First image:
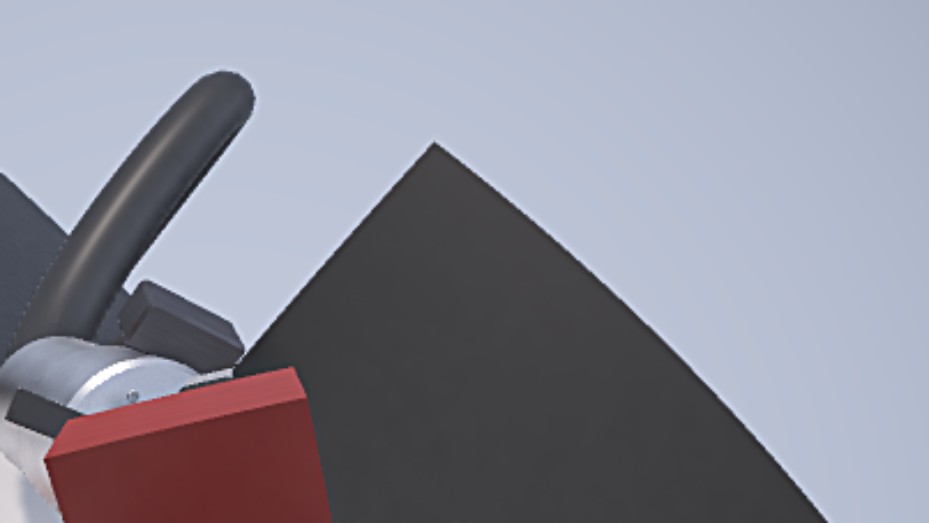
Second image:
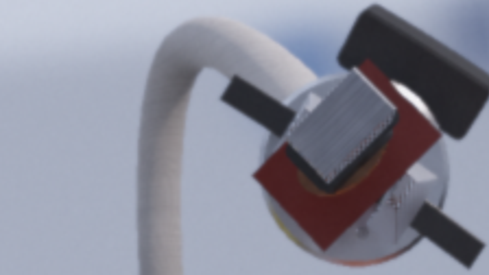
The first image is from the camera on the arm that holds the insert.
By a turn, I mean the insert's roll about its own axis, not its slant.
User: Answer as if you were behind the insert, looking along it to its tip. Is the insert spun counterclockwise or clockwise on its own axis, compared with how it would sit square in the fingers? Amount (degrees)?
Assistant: 13° counterclockwise

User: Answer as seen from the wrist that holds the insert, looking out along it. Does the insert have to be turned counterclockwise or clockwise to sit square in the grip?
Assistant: Clockwise

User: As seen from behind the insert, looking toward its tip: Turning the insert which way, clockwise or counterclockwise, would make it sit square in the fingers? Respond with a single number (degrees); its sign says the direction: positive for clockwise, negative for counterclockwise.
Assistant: 13

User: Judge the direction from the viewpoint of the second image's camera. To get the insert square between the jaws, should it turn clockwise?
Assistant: No
